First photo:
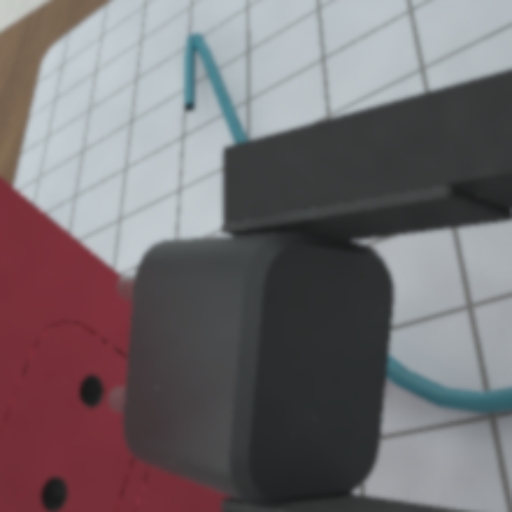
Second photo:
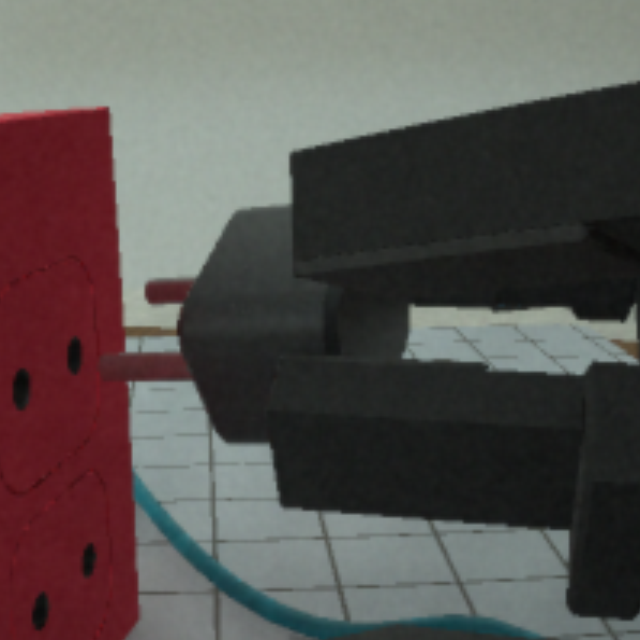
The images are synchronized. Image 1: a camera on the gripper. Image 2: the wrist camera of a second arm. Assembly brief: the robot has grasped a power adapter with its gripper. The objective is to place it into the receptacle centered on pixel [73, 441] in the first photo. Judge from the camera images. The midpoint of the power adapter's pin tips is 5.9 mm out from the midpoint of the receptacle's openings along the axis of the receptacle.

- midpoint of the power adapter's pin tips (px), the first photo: (121, 343)
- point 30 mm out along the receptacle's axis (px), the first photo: (218, 461)
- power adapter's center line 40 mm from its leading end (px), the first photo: (314, 371)
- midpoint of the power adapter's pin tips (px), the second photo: (127, 328)
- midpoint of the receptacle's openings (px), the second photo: (49, 371)
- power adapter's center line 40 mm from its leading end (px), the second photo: (366, 320)
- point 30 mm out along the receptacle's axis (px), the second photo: (247, 380)
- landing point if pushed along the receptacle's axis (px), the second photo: (93, 327)
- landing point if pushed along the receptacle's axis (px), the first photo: (97, 343)
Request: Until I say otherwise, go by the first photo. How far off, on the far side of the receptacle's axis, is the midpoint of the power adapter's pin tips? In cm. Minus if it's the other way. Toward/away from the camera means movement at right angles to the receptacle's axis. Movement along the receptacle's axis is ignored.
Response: 0.45
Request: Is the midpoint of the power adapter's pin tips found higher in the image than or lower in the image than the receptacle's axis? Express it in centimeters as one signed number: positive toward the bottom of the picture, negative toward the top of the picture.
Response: -1.72
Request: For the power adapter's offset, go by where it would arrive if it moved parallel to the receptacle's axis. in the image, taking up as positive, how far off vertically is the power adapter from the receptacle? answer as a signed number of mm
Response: +17.2 mm
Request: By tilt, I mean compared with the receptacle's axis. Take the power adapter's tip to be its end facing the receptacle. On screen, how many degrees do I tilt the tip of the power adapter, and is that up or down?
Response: 7°, down
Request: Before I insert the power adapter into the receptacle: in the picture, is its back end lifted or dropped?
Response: Dropped
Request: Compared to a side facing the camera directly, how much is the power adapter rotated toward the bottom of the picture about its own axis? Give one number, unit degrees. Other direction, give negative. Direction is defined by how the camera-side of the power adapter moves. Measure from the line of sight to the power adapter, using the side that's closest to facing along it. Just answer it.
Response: 5
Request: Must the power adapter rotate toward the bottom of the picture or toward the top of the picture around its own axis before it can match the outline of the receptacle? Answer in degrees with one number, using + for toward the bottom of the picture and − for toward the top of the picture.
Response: -26
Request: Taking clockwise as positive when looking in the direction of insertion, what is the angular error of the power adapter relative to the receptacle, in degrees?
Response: -26°
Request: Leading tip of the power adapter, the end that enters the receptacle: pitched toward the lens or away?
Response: Away
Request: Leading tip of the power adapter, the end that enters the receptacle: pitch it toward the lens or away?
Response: Toward the lens
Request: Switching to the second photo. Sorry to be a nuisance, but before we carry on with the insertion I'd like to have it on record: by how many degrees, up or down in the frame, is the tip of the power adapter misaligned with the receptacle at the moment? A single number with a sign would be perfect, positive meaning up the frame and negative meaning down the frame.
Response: -3°
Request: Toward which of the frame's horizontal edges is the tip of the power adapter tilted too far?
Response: Toward the bottom edge
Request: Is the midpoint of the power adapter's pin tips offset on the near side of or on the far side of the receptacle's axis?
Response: far side
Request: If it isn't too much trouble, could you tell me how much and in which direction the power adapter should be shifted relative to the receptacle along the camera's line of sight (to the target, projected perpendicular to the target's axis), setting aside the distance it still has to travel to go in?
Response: 16.3 mm toward the camera
